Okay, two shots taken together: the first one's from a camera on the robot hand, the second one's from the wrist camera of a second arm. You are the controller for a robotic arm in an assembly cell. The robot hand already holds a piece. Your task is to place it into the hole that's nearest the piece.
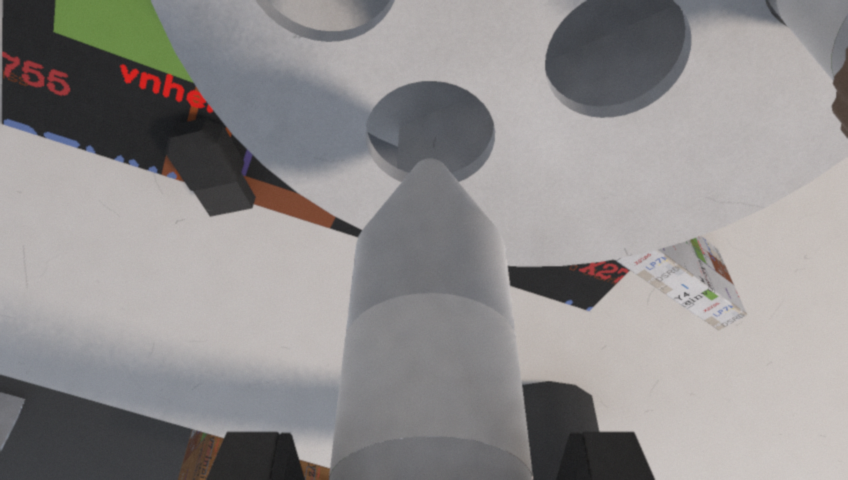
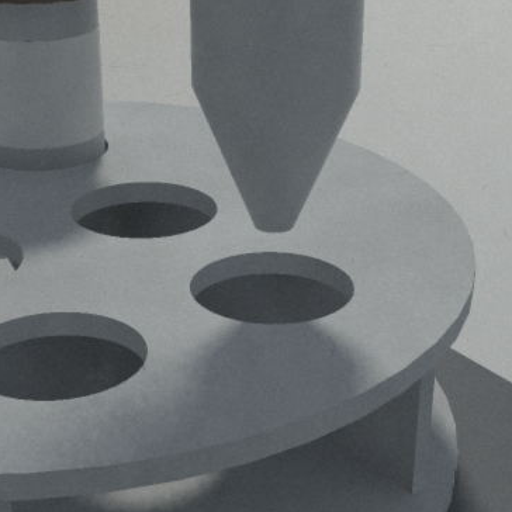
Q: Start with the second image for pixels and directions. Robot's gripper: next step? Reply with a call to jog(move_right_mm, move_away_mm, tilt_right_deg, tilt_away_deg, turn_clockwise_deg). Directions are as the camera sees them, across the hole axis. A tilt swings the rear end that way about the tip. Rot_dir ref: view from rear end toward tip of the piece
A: jog(-0.1, 0.0, 0, 0, 0)
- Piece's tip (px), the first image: [430, 171]
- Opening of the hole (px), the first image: [430, 137]
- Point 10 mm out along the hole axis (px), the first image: [430, 170]
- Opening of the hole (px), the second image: [272, 286]
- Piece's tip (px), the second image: [274, 224]
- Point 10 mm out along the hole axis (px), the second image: [273, 225]
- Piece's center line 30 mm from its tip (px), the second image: [277, 24]
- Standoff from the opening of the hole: 10.1 mm
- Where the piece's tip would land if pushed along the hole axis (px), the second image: [273, 286]
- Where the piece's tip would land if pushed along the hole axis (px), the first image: [430, 138]
